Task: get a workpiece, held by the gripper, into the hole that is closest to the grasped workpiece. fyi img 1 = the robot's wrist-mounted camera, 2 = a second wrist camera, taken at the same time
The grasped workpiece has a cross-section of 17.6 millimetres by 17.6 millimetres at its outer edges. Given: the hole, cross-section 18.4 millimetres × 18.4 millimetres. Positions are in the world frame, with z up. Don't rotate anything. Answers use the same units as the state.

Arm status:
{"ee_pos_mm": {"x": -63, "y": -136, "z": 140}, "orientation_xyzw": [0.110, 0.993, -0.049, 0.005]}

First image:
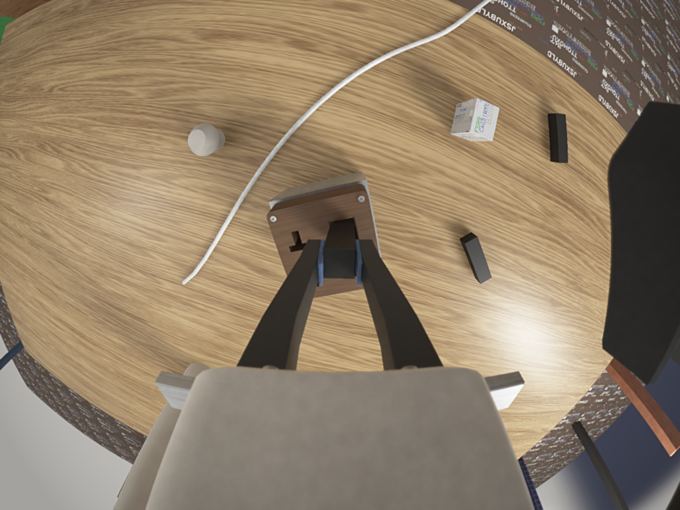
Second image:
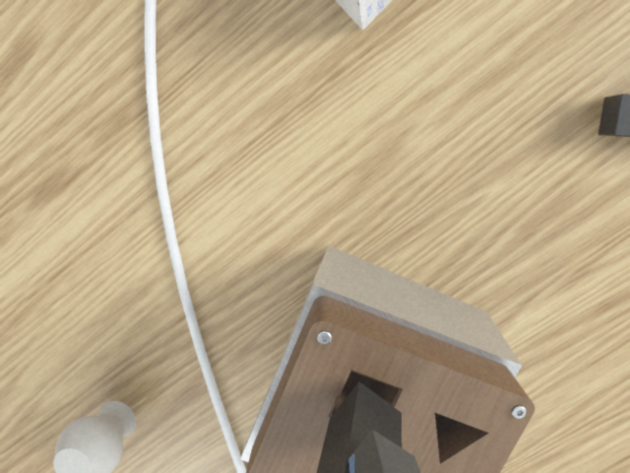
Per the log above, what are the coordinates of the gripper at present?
{"x": -63, "y": -136, "z": 140}
